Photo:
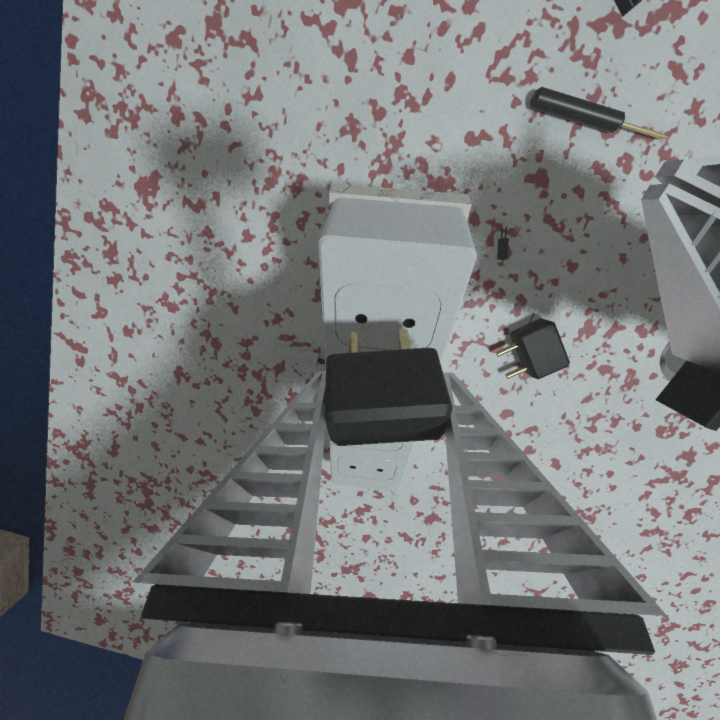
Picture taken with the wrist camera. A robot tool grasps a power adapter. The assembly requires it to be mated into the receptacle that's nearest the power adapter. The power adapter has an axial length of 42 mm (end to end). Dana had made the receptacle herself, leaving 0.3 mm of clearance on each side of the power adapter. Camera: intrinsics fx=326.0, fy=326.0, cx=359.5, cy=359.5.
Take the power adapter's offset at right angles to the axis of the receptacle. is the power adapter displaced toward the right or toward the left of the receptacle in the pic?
toward the left
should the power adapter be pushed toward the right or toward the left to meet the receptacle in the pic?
toward the right
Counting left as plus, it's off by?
3 mm
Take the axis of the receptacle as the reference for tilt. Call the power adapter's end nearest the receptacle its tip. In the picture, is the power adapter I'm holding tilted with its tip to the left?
Yes
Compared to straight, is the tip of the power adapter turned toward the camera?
Yes
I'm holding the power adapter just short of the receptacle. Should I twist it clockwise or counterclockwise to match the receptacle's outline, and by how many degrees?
Clockwise, 5 degrees.
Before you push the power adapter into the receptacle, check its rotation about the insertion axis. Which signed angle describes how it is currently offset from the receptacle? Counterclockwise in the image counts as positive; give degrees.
+5°
